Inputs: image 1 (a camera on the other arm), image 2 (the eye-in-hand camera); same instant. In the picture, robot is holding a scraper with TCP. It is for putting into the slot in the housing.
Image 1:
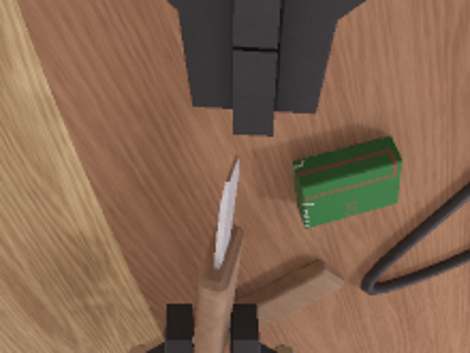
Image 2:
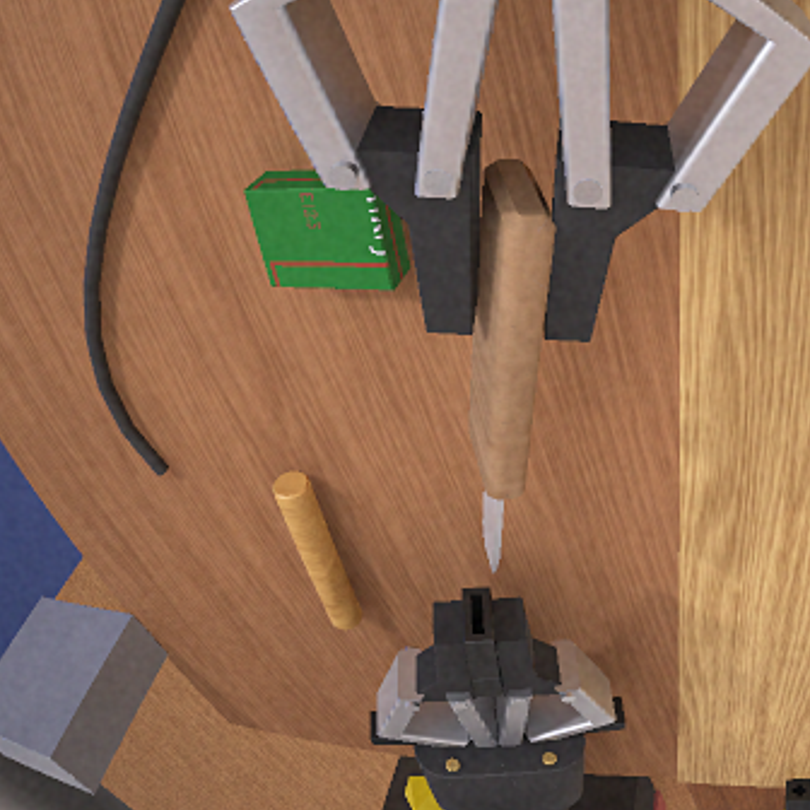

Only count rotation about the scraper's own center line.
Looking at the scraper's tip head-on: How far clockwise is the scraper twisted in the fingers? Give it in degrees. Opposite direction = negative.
+16
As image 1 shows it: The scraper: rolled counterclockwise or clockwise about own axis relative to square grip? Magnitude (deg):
Clockwise, 16°
